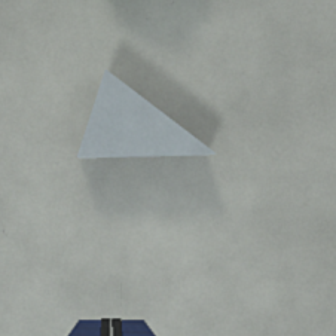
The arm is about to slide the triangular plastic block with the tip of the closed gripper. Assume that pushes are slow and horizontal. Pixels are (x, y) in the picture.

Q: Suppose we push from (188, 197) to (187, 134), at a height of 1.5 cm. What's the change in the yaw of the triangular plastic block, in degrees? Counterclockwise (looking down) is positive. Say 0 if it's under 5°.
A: 28
